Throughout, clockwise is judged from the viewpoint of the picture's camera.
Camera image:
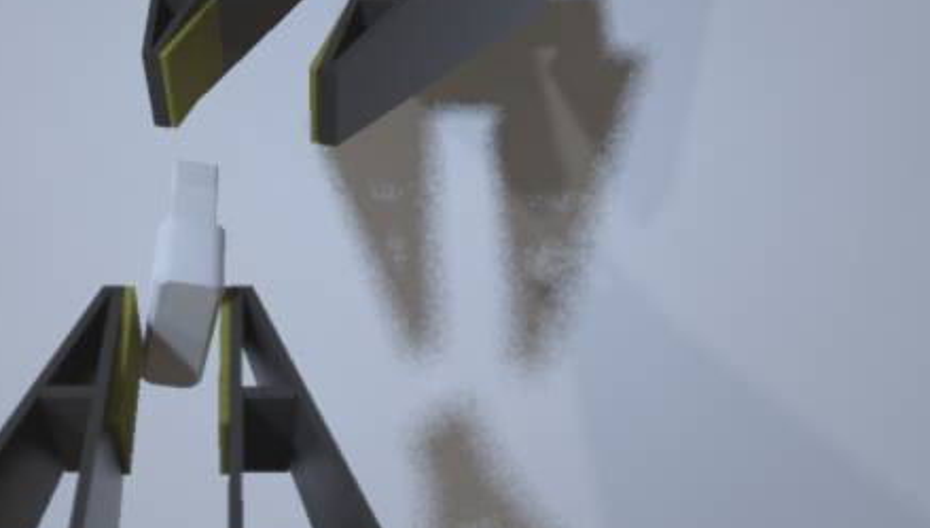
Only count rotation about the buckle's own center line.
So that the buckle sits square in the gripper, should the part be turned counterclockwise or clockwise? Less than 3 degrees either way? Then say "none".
Counterclockwise
